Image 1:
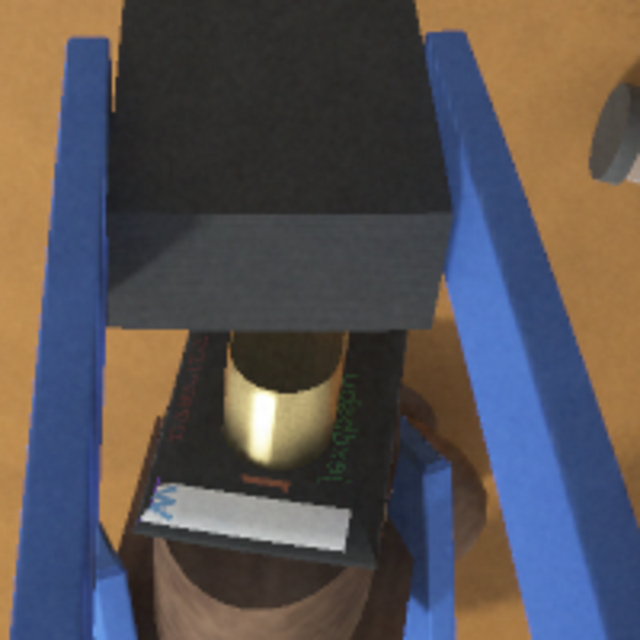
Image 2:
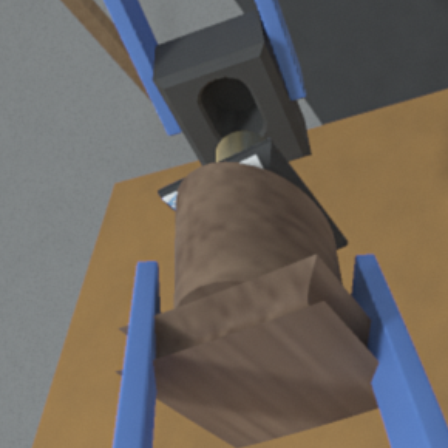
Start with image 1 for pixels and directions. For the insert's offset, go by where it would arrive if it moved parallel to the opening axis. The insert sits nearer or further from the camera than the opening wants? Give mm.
Further, 2.4 mm.

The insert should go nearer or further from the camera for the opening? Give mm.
Nearer, 2.4 mm.

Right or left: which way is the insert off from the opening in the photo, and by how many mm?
Right, 3.5 mm
